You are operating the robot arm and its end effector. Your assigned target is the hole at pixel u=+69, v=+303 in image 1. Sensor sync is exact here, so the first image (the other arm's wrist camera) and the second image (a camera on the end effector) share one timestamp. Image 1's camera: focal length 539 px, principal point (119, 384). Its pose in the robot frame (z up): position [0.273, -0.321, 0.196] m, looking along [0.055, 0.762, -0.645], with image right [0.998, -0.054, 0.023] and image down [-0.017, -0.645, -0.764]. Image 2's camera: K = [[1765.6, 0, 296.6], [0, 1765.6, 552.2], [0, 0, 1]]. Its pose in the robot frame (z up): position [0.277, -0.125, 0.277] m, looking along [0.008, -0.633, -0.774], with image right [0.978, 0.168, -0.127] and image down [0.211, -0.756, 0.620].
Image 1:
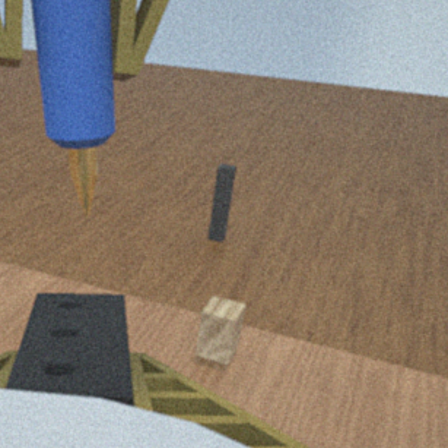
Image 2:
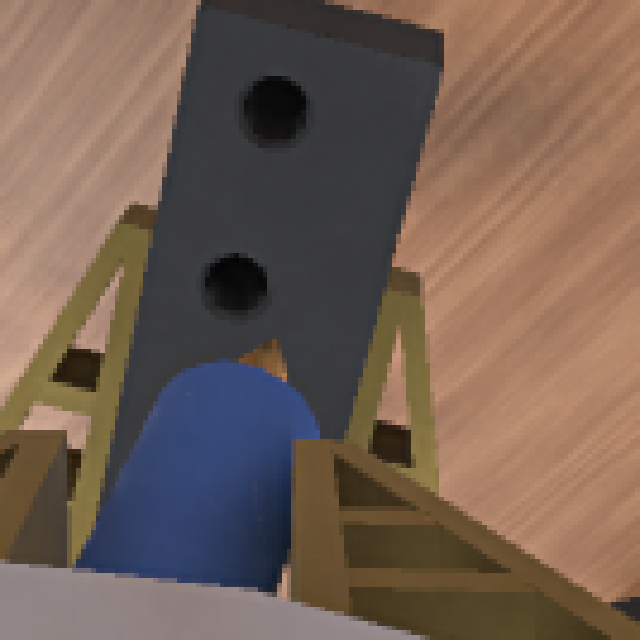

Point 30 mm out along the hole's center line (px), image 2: (243, 202)
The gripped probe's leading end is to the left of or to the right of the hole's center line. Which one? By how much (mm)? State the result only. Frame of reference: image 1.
4.4 mm right
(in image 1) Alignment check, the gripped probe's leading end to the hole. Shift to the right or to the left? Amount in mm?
4.4 mm left
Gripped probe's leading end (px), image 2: (274, 342)
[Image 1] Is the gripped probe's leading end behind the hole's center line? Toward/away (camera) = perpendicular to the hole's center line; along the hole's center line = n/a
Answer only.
No
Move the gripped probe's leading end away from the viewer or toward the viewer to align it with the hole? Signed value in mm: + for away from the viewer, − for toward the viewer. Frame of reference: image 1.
13.3
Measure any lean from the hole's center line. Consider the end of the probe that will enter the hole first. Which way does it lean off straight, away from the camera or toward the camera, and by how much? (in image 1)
Away from the camera, 7°
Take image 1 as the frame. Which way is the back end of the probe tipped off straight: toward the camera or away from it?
The back end is tipped toward the camera.
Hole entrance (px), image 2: (275, 111)
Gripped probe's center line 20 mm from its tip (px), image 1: (79, 113)
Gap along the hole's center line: 25.0 mm
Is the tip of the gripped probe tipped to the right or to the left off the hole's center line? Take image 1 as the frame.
Right
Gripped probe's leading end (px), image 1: (87, 215)
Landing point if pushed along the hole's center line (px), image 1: (87, 323)
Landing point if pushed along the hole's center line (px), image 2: (296, 251)
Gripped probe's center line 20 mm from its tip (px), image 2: (226, 460)
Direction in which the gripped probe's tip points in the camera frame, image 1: [0.04, 0.80, 0.60]
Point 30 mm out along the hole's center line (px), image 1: (67, 180)
